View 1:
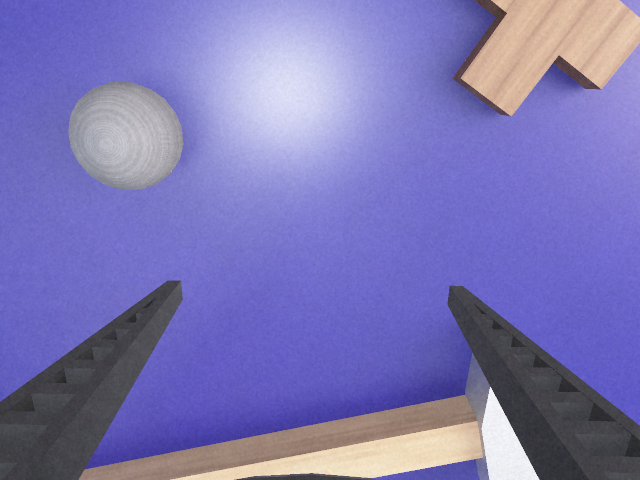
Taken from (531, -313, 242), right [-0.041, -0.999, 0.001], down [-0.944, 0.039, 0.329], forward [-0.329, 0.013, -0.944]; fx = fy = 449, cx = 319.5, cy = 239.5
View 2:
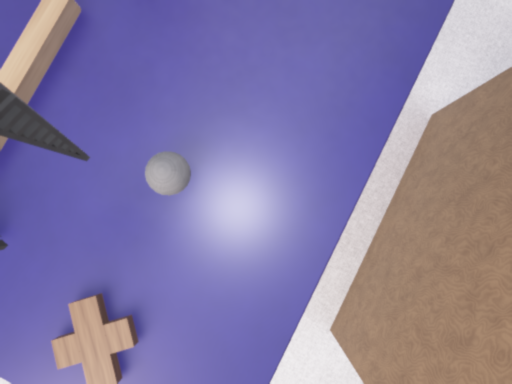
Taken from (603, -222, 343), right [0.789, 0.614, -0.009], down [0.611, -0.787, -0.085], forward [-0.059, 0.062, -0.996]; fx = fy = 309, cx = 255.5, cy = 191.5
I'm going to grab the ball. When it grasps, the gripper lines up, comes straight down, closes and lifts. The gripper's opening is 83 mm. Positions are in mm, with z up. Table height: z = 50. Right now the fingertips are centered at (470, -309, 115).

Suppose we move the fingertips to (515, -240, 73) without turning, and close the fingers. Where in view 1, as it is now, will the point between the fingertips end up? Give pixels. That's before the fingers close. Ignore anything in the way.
(123, 139)

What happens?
It's held firmly, and lifts cleanly.
